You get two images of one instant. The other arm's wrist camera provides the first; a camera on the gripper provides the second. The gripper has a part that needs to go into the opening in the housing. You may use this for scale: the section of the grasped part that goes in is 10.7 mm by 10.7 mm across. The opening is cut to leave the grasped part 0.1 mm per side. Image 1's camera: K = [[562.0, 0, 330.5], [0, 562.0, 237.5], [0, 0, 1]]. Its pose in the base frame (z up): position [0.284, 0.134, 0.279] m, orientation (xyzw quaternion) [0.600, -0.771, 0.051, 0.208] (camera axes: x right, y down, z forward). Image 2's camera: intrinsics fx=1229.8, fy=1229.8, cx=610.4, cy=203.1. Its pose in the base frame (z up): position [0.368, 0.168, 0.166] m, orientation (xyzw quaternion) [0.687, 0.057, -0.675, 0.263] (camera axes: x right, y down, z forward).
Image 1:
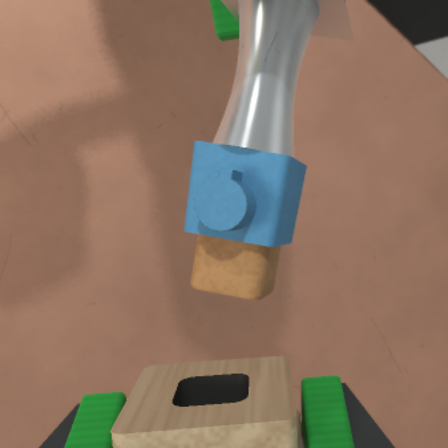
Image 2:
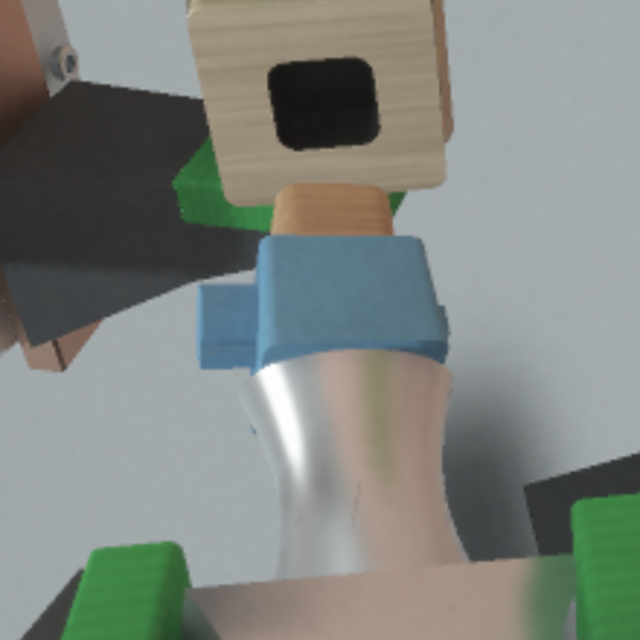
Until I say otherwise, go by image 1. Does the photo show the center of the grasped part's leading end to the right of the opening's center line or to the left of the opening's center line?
right

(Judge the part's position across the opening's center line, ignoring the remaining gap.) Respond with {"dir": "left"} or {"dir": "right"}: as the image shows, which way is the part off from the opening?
{"dir": "right"}

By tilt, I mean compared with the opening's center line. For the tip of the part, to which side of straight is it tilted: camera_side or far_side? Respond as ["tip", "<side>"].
["tip", "camera_side"]

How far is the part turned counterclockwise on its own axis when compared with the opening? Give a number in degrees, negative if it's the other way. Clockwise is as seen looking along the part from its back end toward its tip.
-14

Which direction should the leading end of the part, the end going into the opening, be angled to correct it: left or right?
right

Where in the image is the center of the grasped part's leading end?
(233, 289)

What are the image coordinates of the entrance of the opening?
(212, 389)

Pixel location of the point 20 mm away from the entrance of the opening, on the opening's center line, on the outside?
(204, 259)

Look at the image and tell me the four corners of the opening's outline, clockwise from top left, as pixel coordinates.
(180, 377), (249, 372), (248, 401), (169, 408)

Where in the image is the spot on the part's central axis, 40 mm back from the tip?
(276, 19)

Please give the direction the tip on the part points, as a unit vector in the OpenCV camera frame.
[-0.17, 0.98, 0.05]

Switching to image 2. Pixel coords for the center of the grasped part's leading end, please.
(327, 219)

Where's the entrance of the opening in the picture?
(324, 104)

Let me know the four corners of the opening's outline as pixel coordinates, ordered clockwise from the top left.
(263, 63), (371, 55), (382, 143), (279, 152)

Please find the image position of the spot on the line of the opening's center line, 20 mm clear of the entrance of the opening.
(323, 215)

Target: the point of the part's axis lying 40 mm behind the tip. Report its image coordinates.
(376, 598)

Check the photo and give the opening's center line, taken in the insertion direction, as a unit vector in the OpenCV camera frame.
[-0.18, -0.58, 0.79]

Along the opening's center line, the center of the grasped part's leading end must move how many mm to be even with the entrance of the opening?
15 mm

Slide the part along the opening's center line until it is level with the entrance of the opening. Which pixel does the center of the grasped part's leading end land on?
(328, 136)

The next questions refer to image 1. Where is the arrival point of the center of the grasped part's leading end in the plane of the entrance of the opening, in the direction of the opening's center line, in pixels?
(238, 387)

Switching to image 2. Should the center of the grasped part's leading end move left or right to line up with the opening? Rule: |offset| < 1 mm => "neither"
neither

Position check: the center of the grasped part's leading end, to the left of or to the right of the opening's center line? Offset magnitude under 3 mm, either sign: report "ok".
ok
